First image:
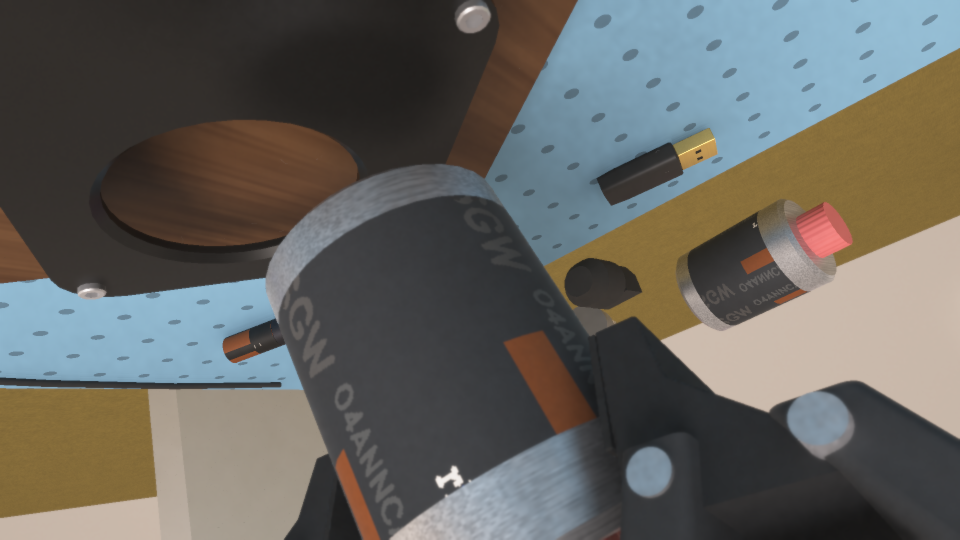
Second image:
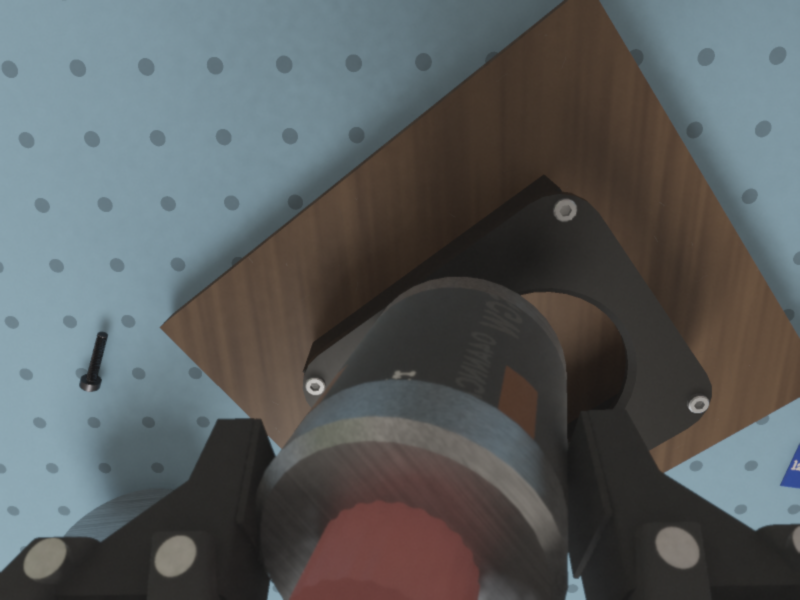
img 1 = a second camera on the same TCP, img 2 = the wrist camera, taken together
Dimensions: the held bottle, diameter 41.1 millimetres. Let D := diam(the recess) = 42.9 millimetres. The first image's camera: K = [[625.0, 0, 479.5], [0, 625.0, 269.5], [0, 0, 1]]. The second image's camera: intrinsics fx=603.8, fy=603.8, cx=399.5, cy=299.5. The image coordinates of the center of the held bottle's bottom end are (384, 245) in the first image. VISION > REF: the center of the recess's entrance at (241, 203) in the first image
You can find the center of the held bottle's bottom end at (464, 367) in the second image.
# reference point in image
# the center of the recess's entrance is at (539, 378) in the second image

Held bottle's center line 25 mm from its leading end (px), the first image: (448, 369)
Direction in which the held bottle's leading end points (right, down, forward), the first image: [-0.46, -0.77, 0.45]
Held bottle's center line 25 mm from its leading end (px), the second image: (442, 432)
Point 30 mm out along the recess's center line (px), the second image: (570, 453)
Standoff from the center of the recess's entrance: 16.1 mm
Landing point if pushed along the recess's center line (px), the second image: (458, 334)
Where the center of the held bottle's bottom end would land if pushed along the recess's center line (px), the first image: (364, 166)

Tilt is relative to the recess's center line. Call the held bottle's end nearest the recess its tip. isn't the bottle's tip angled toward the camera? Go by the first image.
no

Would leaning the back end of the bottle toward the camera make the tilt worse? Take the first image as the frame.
Yes

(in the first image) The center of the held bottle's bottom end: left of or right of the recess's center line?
Right

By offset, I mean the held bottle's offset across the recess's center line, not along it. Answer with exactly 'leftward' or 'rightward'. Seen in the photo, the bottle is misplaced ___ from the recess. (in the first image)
rightward

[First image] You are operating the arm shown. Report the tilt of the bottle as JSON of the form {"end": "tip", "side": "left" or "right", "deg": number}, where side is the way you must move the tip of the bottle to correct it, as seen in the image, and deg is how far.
{"end": "tip", "side": "right", "deg": 10}

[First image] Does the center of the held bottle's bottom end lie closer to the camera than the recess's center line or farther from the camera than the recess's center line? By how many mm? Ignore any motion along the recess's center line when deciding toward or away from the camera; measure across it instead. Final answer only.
5.3 mm closer

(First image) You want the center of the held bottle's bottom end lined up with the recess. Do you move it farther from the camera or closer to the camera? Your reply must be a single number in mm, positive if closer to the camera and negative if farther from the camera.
-5.3

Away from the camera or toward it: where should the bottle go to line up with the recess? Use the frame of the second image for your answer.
Away from it

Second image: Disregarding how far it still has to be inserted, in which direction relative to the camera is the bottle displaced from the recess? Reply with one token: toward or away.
toward
